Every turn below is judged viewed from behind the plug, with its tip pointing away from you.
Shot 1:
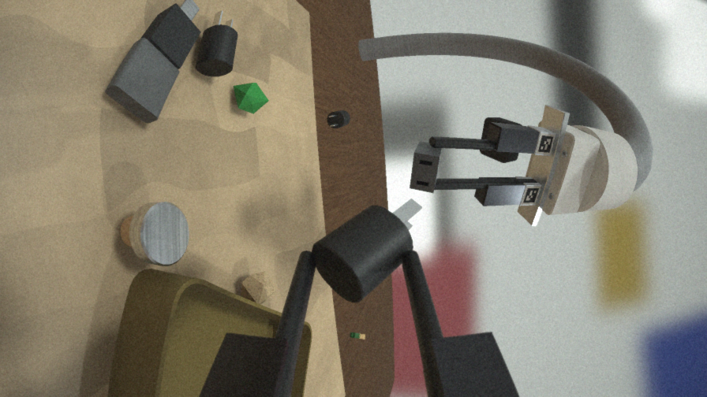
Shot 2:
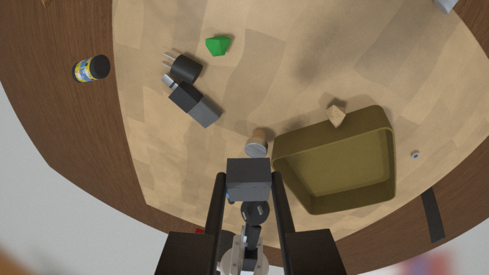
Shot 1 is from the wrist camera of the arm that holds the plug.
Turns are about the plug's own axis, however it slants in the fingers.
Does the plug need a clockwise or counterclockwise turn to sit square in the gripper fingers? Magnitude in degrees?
Counterclockwise, 15°

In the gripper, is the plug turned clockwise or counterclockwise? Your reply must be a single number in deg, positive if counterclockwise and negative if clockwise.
-15

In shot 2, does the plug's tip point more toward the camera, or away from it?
Toward
